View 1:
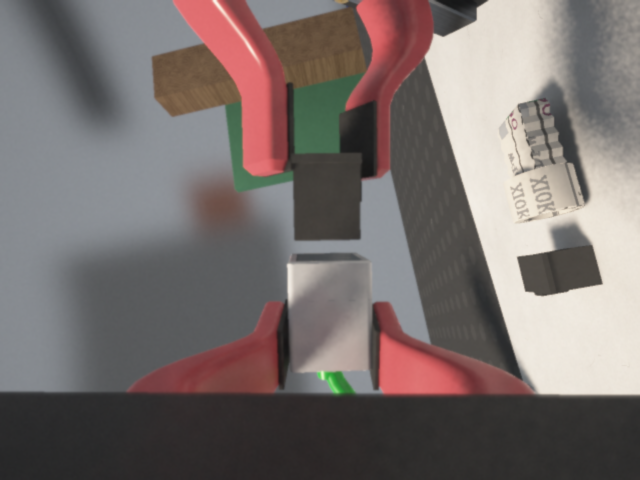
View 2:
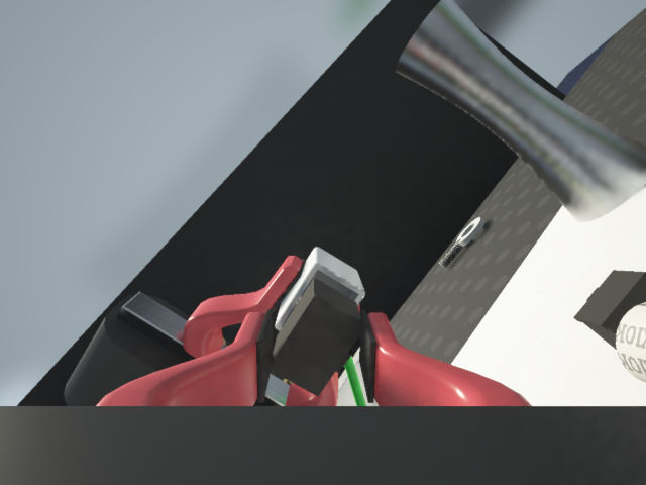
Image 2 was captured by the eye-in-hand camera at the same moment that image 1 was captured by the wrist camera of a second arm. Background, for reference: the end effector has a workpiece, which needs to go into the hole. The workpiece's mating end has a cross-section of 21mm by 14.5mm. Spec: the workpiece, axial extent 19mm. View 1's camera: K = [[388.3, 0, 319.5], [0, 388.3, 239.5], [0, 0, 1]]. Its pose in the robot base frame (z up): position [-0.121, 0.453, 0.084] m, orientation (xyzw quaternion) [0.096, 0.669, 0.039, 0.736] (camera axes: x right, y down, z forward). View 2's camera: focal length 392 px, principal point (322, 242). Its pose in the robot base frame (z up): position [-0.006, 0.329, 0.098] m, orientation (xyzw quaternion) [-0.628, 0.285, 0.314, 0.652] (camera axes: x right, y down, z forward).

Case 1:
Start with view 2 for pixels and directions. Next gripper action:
Move the workpiece 1.0 mm right and 0.8 mm towards the camera. Then guide it straight in.

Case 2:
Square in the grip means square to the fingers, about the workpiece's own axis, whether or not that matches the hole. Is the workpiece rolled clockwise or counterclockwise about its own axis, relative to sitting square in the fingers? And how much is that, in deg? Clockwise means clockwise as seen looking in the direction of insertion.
clockwise, 31.3°
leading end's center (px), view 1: (324, 238)
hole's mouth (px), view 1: (326, 256)
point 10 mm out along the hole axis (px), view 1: (326, 216)
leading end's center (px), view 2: (316, 318)
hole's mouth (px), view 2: (319, 310)
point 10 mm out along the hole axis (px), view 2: (320, 323)
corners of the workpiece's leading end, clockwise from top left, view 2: (314, 276), (356, 302), (318, 358), (277, 335)
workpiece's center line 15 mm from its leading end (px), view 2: (316, 341)
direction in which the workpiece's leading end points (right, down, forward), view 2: [-0.01, -0.19, 0.98]
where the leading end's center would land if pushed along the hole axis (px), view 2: (316, 313)
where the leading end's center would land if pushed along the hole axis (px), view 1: (325, 257)
